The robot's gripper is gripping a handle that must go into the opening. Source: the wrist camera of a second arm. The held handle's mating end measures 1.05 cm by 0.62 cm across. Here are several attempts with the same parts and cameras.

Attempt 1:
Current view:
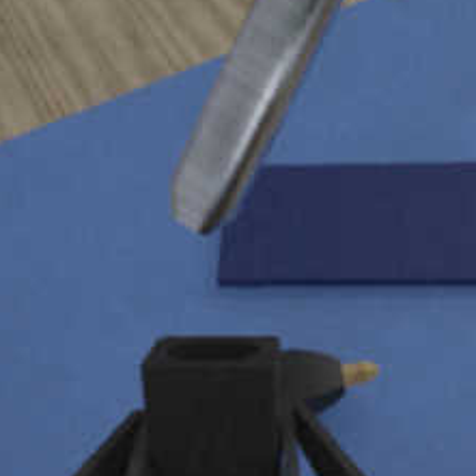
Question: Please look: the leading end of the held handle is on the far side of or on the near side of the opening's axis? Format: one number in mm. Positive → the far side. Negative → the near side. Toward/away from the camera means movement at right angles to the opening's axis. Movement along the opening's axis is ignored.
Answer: 5.8
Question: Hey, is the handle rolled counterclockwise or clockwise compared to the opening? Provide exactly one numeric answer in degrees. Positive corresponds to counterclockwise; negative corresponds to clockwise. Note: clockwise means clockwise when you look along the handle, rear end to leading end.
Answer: -17
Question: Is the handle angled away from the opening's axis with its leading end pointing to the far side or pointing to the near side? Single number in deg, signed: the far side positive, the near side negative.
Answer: 7
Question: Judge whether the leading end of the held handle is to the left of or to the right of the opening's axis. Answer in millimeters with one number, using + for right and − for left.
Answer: -2.1
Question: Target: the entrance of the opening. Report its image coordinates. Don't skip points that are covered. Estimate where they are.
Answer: (213, 350)
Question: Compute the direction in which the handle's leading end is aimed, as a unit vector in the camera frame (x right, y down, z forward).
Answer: [-0.47, 0.81, 0.35]
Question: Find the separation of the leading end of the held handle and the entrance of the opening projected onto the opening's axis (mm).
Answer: 16.9

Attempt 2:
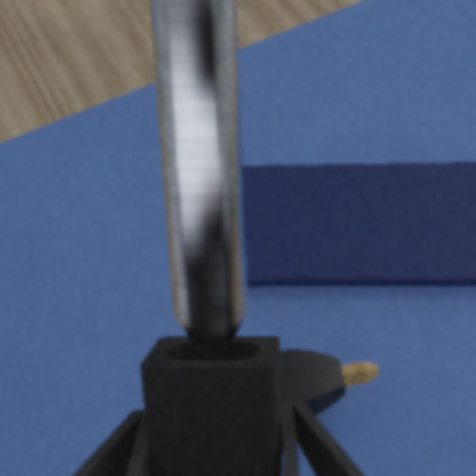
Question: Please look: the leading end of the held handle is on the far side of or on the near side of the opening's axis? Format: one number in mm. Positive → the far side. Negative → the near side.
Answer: -0.3
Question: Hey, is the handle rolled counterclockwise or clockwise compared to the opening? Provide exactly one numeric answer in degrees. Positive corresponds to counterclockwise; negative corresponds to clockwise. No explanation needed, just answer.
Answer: 0
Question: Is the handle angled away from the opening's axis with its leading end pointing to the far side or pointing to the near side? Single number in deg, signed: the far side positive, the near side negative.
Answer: 0
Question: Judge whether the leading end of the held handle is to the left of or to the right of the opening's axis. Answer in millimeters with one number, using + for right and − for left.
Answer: -0.1
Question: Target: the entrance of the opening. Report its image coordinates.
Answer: (213, 350)
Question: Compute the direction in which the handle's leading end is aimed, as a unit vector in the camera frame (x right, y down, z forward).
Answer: [0.01, 0.93, 0.36]
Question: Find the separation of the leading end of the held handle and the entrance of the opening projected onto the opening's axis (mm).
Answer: 1.9

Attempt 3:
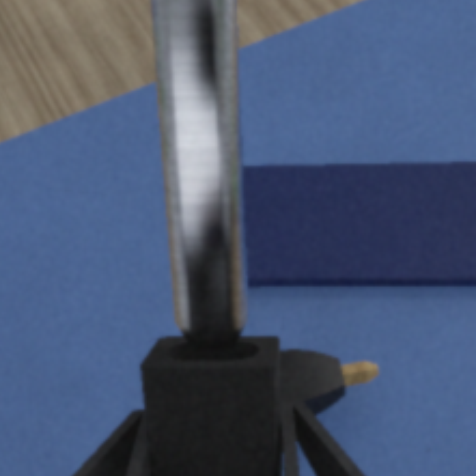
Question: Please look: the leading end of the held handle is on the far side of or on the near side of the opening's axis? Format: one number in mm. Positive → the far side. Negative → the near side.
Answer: 0.0
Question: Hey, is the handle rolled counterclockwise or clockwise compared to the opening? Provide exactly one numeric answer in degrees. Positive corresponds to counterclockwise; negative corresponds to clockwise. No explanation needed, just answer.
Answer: 0
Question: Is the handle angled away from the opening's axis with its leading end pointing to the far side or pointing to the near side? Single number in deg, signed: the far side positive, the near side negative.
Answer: 0
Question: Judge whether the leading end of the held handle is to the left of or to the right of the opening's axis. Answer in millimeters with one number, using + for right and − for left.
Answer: 0.0
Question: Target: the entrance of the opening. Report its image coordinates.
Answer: (213, 350)
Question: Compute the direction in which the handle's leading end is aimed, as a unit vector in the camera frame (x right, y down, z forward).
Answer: [0.01, 0.93, 0.36]
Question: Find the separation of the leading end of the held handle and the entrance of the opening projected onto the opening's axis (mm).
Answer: 0.6

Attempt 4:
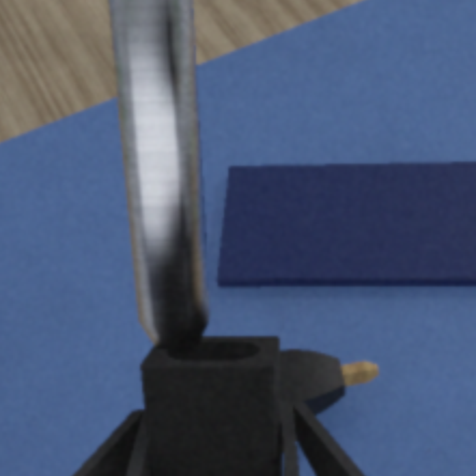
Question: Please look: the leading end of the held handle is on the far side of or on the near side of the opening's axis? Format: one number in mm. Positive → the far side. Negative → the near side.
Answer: 3.1
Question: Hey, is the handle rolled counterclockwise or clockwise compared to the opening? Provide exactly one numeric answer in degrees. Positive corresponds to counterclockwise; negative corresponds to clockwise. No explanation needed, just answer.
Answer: 0
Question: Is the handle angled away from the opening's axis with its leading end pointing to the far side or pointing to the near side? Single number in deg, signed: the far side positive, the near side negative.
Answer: 0
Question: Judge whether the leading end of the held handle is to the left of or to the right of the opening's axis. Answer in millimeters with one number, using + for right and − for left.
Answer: -5.2
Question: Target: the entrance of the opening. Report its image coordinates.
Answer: (213, 350)
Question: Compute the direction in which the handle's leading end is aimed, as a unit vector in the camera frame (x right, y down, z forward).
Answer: [0.01, 0.93, 0.36]
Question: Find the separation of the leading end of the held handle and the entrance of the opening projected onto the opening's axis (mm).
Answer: 0.1

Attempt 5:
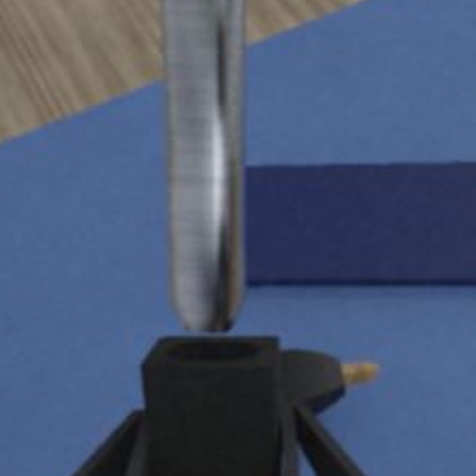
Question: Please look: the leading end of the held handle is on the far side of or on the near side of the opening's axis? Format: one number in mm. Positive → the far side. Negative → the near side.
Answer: -3.1
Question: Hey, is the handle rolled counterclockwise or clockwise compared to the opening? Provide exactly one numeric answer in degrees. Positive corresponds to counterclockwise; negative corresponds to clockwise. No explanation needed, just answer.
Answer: -15
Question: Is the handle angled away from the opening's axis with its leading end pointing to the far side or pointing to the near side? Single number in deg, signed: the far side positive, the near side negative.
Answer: -3
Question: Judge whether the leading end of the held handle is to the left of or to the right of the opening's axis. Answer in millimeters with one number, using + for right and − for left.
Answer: -0.6
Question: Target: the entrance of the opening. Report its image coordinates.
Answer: (213, 350)
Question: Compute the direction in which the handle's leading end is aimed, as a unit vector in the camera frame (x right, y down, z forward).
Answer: [-0.02, 0.95, 0.31]
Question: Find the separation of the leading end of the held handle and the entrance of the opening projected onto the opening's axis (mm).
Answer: 4.1

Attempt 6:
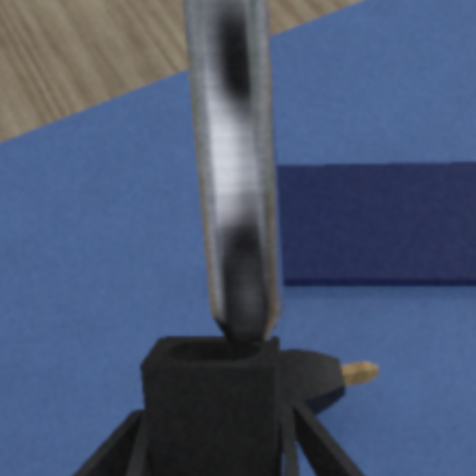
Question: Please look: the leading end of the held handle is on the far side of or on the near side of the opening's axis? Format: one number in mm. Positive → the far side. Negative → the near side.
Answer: -0.8
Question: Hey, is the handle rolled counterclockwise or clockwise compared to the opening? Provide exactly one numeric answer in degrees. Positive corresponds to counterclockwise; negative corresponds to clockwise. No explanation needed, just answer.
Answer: 2
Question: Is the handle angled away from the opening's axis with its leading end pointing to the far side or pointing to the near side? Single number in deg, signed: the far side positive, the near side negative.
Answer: -1
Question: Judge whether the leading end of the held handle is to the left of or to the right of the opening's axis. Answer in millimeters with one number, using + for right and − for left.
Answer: 5.2
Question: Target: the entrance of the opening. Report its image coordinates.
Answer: (213, 350)
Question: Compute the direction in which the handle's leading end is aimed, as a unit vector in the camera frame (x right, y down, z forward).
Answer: [0.05, 0.94, 0.33]
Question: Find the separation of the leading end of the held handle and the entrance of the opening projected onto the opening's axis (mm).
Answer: 1.8

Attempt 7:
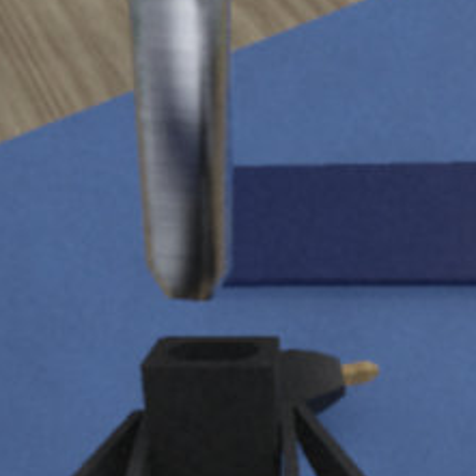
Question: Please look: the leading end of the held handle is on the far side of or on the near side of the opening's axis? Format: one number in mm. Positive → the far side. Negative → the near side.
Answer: -12.9
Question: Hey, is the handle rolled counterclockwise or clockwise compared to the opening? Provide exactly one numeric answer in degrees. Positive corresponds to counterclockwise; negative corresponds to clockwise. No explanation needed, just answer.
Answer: -9
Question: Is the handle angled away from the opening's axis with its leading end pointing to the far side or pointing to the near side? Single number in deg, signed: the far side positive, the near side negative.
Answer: 7
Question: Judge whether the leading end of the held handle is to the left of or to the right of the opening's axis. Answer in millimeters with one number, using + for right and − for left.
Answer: -2.5
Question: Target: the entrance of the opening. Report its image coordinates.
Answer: (213, 350)
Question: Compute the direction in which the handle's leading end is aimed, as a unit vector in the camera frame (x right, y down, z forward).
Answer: [-0.03, 0.89, 0.46]
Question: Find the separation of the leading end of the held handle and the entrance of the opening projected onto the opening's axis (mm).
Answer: 11.4

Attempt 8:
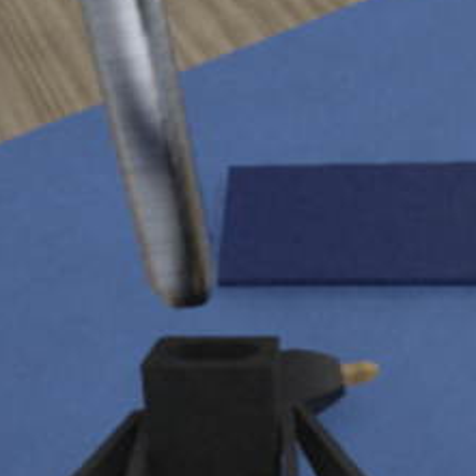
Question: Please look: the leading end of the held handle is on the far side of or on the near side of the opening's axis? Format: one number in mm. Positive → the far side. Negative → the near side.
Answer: 4.5
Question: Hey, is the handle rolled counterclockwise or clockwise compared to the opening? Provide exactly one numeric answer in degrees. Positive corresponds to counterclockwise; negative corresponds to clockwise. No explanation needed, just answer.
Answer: -10
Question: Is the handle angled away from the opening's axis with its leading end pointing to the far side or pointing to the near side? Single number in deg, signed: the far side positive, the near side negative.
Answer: 5
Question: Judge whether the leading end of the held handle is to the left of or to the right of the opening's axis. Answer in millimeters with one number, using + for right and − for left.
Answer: -3.0
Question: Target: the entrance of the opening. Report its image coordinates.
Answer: (213, 350)
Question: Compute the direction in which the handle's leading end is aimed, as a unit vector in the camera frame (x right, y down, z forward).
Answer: [0.14, 0.88, 0.45]
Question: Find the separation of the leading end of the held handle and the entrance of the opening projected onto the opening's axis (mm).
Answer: 6.0
